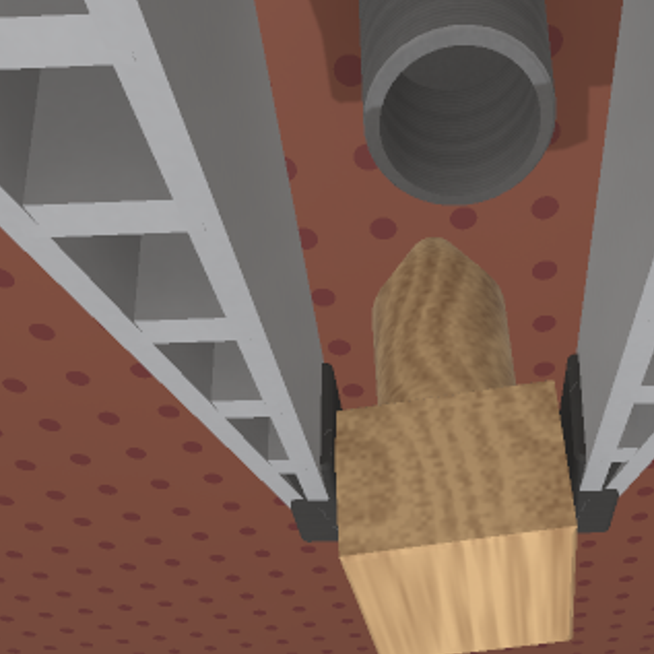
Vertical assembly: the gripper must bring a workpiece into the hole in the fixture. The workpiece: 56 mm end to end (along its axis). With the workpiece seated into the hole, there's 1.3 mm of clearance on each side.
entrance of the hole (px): (460, 127)
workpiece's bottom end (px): (433, 258)
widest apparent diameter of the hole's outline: 163 px
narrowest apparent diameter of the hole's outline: 148 px
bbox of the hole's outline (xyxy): [379, 45, 540, 195]
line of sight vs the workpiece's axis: 40 deg
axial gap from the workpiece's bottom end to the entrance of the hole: 7.6 mm
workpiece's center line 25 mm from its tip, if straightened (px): (442, 413)
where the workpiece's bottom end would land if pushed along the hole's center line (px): (430, 214)

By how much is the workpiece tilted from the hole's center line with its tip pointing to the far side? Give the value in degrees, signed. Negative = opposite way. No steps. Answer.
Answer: 6

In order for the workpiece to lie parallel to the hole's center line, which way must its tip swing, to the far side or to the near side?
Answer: near side

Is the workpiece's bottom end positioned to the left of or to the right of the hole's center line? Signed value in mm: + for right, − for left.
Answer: -4.7

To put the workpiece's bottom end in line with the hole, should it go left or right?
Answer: right

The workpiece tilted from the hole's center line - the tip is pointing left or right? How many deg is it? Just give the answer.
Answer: left, 2 deg

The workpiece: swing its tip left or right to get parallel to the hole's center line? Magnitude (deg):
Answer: right, 2 deg

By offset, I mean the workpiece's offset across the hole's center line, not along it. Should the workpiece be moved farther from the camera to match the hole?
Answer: No

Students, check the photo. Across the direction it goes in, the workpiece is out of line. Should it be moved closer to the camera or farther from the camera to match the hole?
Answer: Closer
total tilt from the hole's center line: 7 deg
